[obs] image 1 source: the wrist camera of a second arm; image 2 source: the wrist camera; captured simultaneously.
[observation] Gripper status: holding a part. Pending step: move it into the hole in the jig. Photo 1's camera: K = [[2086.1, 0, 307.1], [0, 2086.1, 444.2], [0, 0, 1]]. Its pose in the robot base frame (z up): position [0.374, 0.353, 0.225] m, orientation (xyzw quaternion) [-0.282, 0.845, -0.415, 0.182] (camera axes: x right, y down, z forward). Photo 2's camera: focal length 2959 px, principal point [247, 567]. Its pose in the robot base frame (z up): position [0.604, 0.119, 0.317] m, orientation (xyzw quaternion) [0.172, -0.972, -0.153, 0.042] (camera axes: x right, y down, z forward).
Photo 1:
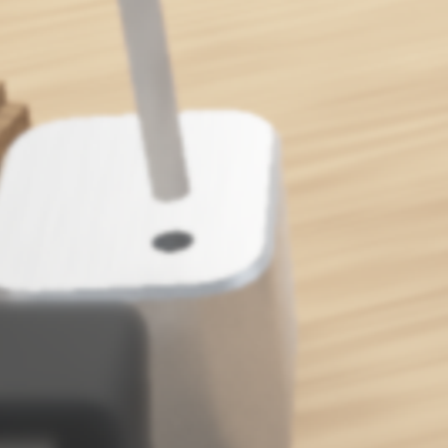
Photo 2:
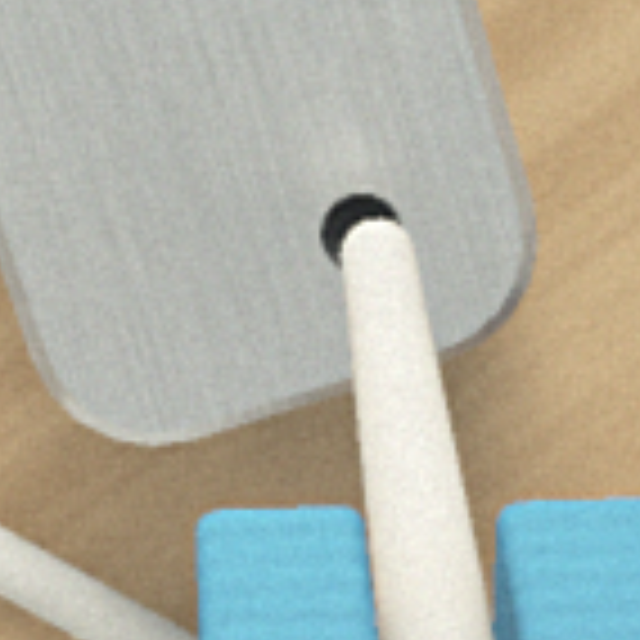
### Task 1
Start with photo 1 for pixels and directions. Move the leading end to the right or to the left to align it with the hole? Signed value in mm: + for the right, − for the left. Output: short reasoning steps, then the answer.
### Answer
Leading end at [171, 193], hole at [173, 241]
Gap along the axis ≈ 8.5 mm
Pushed straight in, it lands at [177, 242]
Its miss has a component of 4.5 px to the right
Scale that way ≈ 6.66 px/mm
Offset = 4.5 / 6.66 = 0.7 mm
Answer: -0.7
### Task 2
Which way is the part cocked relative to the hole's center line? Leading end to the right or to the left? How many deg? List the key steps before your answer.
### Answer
Leading end at [171, 193]
20 mm back along its center line: [150, 69]
If it were straight, that would be at [155, 69]
The difference has a component of 5.0 px to the left
At about 7.04 px/mm, that's 5.0 / 7.04 = 0.7 mm
Its tail end leans asin(0.7 / 20) = 2° that way, so its leading end points to the right
Answer: 2° right
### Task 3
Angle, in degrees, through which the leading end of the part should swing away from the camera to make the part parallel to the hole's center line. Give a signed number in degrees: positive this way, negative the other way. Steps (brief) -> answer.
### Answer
If it were straight, the part would be seen about 61° from end-on
It's seen about 62° from end-on
Its tail end leans 62 - 61 = 1° further from the camera, so its leading end points nearer to the camera
Answer: 1
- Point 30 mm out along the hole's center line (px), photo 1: [149, 59]
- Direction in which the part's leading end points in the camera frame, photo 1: [0.11, 0.81, 0.58]
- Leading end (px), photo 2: [377, 255]
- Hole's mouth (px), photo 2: [361, 233]
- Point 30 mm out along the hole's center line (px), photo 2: [387, 313]
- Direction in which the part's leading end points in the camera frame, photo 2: [0.01, -0.31, 0.95]
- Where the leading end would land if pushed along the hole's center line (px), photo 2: [370, 234]
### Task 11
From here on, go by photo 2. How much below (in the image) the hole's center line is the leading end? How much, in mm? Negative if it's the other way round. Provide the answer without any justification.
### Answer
0.1
